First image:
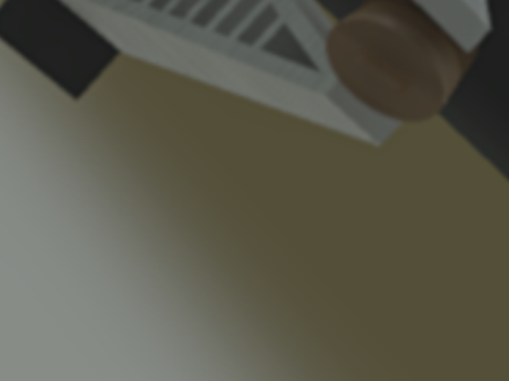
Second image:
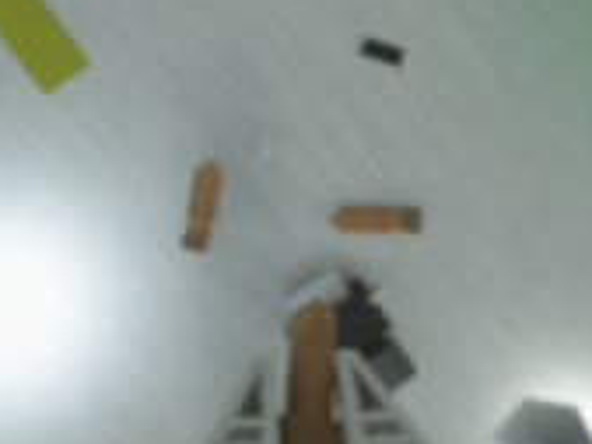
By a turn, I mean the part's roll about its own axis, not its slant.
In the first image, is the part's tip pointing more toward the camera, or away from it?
toward
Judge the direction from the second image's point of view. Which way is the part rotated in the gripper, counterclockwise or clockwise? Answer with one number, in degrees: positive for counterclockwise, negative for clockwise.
-10
